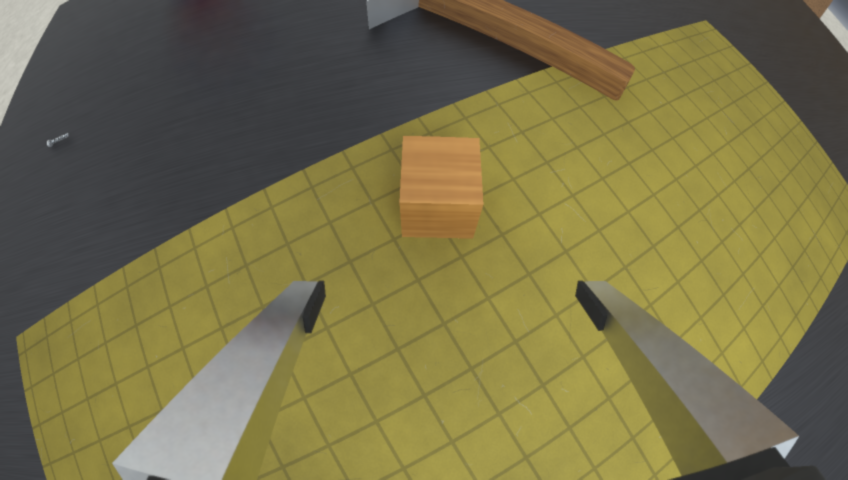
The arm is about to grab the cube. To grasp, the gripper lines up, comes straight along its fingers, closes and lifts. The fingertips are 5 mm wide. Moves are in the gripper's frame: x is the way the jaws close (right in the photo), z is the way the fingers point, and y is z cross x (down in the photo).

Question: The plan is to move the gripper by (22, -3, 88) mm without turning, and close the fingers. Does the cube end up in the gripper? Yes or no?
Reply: No

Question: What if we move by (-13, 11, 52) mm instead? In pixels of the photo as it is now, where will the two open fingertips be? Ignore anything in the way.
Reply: (322, 251) and (496, 252)

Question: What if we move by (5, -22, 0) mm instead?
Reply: (337, 211) and (603, 214)

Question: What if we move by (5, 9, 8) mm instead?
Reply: (349, 302) and (576, 300)

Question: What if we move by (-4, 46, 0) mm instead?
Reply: (329, 411) and (538, 409)

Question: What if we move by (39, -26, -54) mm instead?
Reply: (529, 307) and (844, 285)

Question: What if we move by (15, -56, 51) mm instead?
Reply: (391, 74) and (581, 84)

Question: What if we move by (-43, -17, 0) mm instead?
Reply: (175, 230) and (420, 231)

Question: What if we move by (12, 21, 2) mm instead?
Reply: (372, 348) and (595, 342)
